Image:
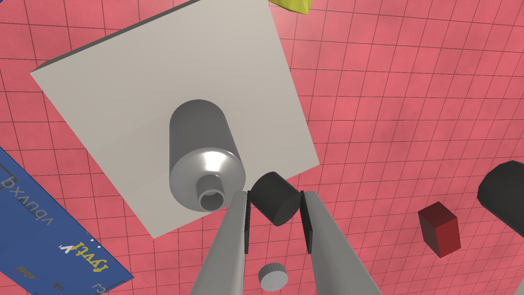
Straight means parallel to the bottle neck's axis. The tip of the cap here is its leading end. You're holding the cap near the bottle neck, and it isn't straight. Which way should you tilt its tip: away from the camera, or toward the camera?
away
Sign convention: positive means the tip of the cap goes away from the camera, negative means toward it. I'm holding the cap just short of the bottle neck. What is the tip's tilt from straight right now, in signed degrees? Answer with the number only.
-21
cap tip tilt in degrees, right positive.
-25
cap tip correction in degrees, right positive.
25
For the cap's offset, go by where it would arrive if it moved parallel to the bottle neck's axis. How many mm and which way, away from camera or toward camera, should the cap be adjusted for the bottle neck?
4.1 mm away from the camera.
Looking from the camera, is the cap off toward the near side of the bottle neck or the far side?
Near side
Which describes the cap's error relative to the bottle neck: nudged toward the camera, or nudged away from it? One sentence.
It's nudged toward the camera.
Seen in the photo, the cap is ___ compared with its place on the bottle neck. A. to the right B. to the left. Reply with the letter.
A
